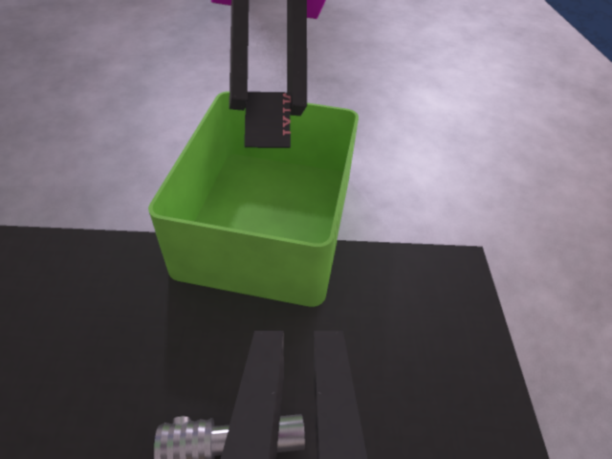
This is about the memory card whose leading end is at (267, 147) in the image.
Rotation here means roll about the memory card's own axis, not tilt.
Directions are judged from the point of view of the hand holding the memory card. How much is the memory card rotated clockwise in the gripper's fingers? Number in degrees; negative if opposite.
12

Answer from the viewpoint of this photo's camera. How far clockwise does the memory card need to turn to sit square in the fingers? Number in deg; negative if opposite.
12

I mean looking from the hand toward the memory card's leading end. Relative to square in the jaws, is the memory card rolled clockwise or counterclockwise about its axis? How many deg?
12° clockwise

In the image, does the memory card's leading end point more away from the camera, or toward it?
Toward
